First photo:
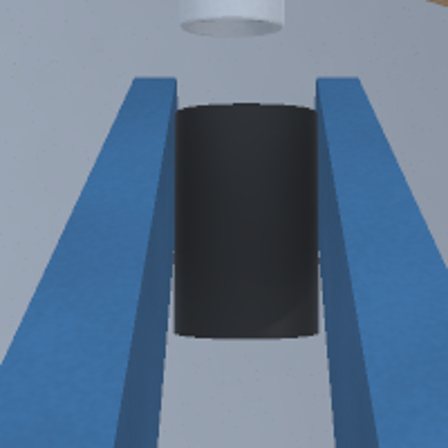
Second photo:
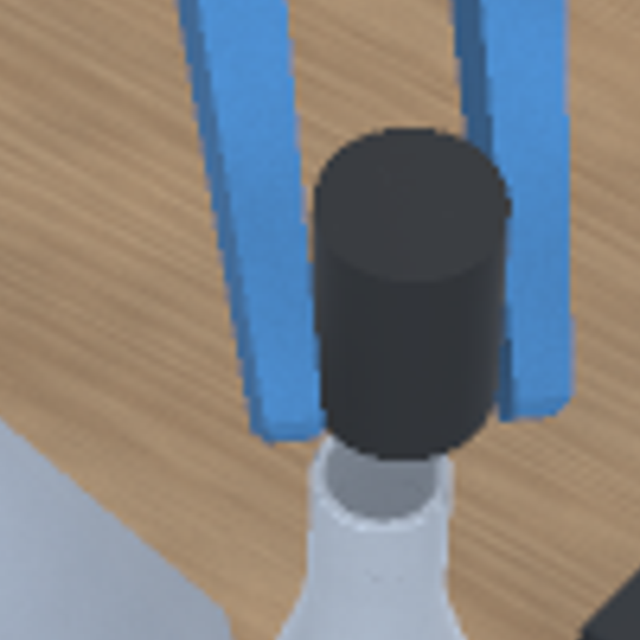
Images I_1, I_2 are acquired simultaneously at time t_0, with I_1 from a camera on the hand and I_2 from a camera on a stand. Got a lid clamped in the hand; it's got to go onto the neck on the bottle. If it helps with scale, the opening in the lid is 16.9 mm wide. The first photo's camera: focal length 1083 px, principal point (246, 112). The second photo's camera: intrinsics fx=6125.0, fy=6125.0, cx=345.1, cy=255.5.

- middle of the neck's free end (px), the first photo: (232, 28)
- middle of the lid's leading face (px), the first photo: (246, 111)
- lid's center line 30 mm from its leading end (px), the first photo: (246, 328)
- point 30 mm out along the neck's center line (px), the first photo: (231, 238)
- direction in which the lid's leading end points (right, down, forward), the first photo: [0.00, -0.99, 0.11]
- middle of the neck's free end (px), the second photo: (381, 473)
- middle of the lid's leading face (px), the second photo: (401, 386)
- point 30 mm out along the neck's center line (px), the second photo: (390, 299)
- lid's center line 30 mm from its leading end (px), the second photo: (411, 207)
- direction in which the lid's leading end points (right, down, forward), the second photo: [-0.02, 0.62, 0.79]
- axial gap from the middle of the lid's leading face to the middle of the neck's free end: 12.3 mm
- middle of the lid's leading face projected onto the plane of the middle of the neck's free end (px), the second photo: (398, 455)
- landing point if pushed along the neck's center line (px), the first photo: (246, 25)
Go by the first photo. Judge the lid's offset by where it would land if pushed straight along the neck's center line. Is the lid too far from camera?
No
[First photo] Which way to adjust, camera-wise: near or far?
Far.
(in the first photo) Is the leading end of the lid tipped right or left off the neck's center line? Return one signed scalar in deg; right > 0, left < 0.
0
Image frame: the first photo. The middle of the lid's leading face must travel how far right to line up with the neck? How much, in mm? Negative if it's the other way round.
-2.0
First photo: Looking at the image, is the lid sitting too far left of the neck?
No
